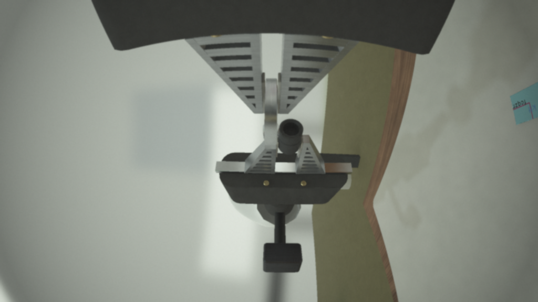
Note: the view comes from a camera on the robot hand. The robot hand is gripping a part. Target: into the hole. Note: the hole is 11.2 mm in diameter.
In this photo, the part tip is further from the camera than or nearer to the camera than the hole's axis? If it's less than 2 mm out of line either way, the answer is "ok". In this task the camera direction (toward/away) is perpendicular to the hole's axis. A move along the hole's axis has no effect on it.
nearer

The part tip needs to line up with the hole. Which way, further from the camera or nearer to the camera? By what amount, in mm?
further, 8 mm

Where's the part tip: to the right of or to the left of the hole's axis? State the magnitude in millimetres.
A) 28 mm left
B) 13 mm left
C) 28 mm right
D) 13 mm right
B
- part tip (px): x=270, y=136
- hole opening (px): x=291, y=127
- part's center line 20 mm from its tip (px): x=271, y=117
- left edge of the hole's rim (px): x=283, y=127
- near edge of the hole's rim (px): x=291, y=134
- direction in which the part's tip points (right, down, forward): [0.00, 0.48, 0.87]
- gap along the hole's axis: 0 mm
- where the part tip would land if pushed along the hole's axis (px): x=270, y=136
